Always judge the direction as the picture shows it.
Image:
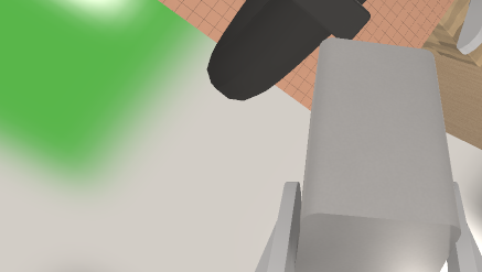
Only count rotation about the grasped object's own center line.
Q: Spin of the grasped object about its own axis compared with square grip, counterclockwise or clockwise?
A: clockwise

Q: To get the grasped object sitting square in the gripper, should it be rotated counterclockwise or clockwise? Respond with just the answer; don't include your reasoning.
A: counterclockwise
